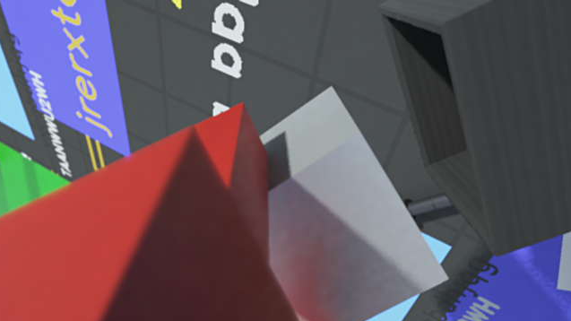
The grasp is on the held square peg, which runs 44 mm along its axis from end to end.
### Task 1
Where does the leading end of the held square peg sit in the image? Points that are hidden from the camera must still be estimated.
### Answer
(385, 174)

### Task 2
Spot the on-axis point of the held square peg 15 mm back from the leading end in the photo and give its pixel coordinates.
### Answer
(324, 211)

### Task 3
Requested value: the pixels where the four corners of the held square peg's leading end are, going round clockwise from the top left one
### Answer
(331, 86), (360, 132), (448, 278), (401, 200)

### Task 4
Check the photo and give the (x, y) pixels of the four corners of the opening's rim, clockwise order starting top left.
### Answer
(383, 18), (440, 39), (486, 239), (425, 166)

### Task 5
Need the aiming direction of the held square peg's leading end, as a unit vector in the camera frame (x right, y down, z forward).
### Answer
[0.82, -0.50, -0.30]

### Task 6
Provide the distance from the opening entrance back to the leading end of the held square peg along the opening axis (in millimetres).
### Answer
11 mm

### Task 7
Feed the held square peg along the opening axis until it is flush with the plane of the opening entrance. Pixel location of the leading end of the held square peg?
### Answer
(439, 153)

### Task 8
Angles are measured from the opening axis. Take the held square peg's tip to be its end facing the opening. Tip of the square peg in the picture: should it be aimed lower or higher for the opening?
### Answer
lower

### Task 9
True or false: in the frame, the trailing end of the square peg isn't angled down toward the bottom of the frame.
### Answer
False

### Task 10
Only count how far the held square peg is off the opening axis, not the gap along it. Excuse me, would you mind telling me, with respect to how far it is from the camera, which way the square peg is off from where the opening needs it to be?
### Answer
Too far from the camera

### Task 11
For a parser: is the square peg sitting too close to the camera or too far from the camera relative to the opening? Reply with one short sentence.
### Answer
It is too far from the camera.

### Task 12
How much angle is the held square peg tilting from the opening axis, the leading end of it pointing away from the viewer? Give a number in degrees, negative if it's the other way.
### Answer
-4

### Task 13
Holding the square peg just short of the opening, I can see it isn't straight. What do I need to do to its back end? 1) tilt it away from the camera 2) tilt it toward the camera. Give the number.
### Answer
2
